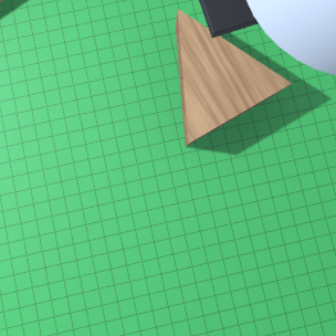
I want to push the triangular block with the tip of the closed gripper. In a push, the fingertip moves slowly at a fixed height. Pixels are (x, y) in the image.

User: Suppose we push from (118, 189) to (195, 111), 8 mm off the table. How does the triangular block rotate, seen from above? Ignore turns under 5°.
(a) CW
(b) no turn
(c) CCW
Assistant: c
